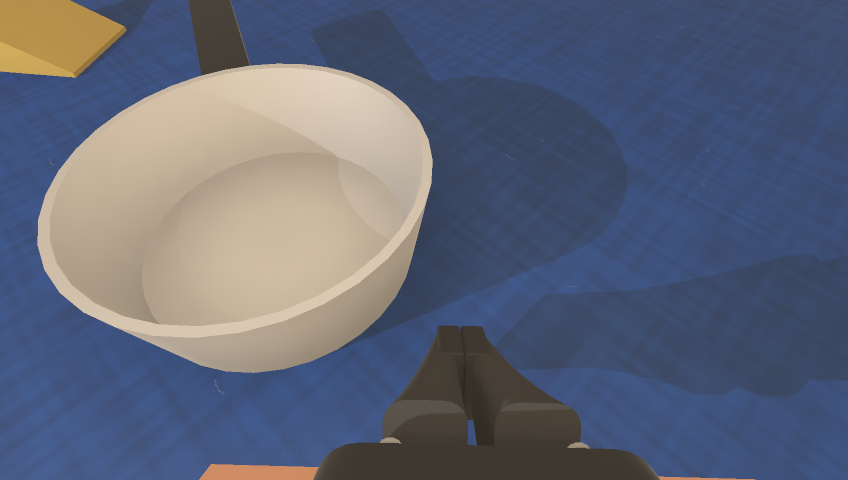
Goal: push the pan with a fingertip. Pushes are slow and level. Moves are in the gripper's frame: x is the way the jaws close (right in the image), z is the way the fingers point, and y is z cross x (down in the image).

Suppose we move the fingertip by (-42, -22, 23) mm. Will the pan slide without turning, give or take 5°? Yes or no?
Yes

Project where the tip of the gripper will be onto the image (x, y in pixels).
(350, 274)
